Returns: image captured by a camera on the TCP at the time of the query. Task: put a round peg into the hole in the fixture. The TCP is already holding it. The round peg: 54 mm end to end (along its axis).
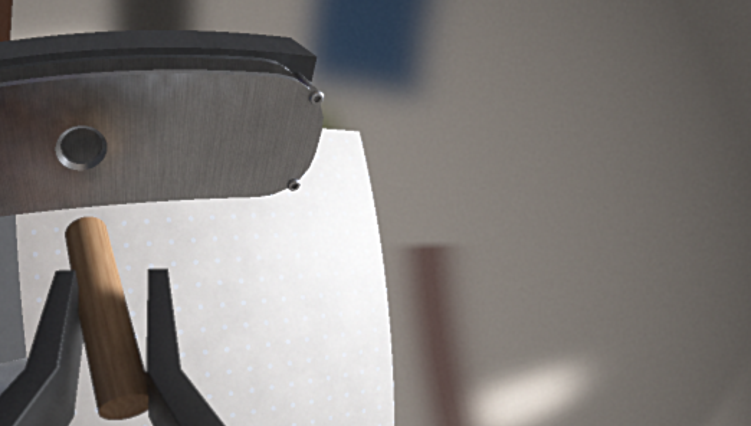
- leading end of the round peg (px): [85, 232]
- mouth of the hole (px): [81, 148]
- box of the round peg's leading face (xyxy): [64, 216, 106, 248]
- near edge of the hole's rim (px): [80, 130]
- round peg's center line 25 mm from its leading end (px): [100, 301]
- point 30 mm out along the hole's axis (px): [84, 209]
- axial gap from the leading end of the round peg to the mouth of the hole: 20 mm
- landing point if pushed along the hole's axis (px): [83, 192]
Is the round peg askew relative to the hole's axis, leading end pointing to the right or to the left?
left
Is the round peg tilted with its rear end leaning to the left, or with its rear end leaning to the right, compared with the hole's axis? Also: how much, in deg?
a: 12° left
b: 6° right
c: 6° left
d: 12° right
b
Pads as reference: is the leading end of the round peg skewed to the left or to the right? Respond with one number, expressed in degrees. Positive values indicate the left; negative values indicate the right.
14
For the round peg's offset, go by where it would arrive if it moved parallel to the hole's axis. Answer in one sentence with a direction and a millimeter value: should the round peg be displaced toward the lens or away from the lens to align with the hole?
It should be displaced 16 mm toward the lens.
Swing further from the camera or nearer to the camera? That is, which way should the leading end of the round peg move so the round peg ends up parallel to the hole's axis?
further
